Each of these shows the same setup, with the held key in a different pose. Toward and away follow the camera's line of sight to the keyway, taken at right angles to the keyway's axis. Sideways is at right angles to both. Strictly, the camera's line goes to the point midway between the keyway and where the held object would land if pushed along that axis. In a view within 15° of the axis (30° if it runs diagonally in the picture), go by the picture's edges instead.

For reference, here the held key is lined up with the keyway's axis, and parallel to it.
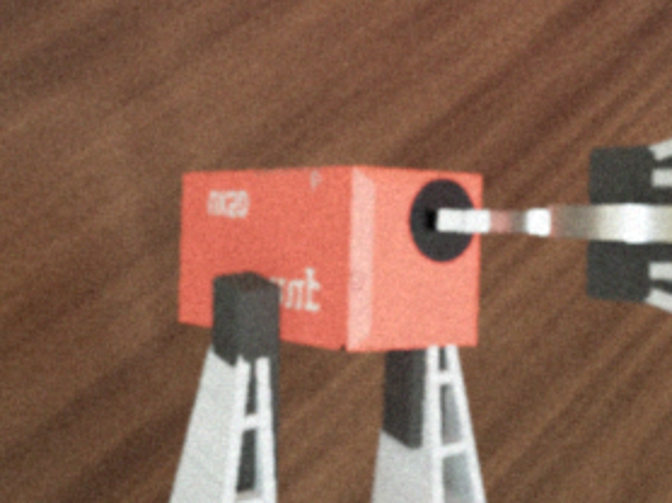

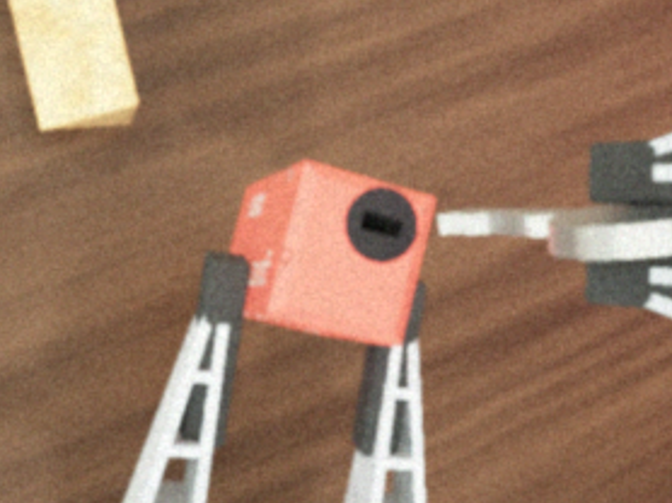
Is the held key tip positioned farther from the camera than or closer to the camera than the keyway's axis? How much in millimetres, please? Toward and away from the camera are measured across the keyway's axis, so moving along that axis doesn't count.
2.3 mm farther
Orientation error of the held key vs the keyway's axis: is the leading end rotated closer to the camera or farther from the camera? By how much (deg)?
17° closer
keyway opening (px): (381, 224)

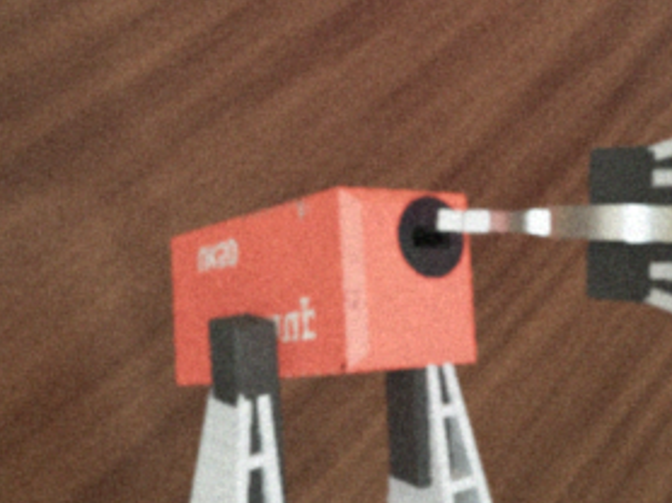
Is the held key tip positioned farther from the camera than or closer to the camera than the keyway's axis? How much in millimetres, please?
0.4 mm farther
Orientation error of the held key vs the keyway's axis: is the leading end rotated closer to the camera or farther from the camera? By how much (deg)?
2° farther
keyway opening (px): (431, 237)

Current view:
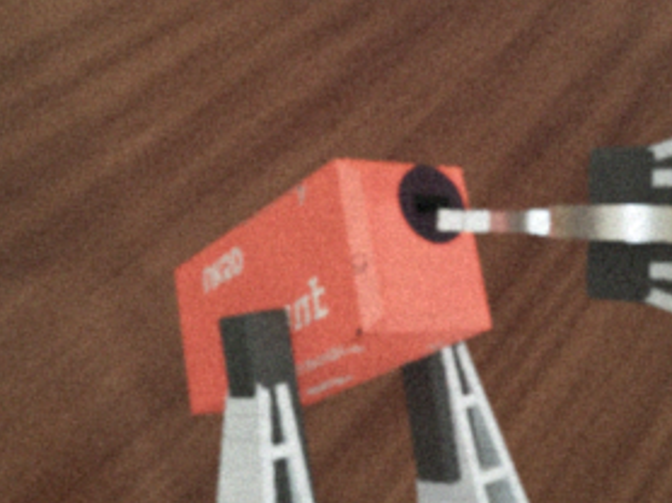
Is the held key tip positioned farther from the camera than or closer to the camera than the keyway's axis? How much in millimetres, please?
2.0 mm closer
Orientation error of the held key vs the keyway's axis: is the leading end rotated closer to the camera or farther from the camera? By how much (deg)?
9° farther
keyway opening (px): (432, 204)

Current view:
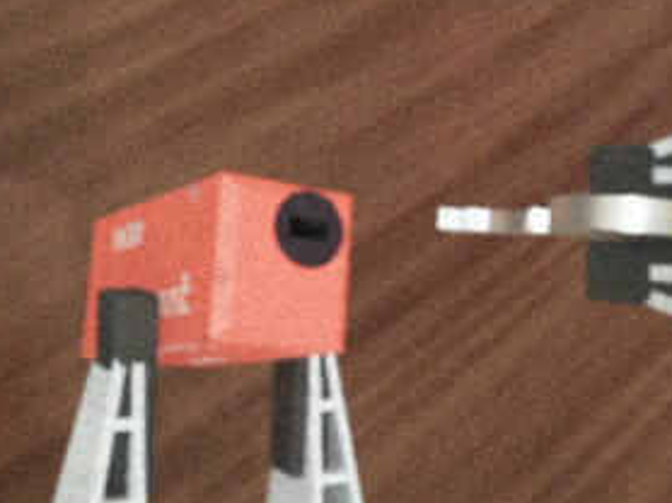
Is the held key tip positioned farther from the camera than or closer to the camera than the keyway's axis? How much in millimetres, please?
7.6 mm farther
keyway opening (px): (309, 229)

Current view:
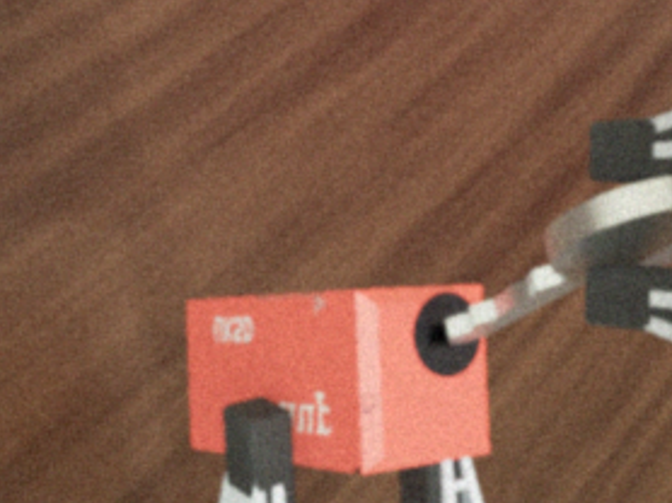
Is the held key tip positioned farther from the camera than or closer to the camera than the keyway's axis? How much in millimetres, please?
1.3 mm closer
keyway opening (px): (447, 334)

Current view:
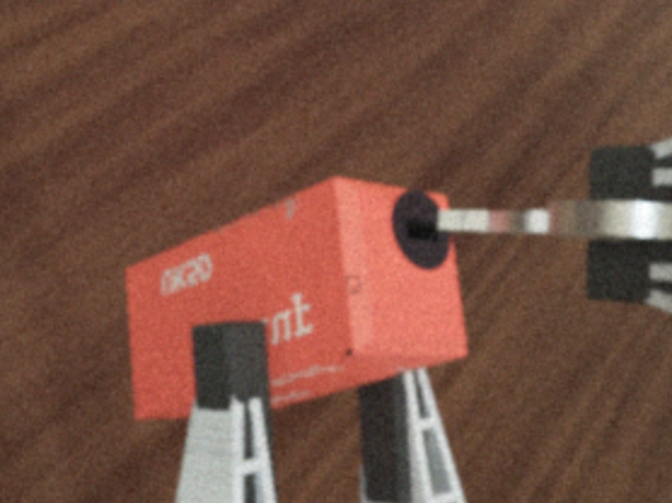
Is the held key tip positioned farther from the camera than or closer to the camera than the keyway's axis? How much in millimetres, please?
1.4 mm closer
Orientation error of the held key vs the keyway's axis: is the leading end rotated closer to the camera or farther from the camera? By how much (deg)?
14° farther
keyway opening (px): (421, 230)
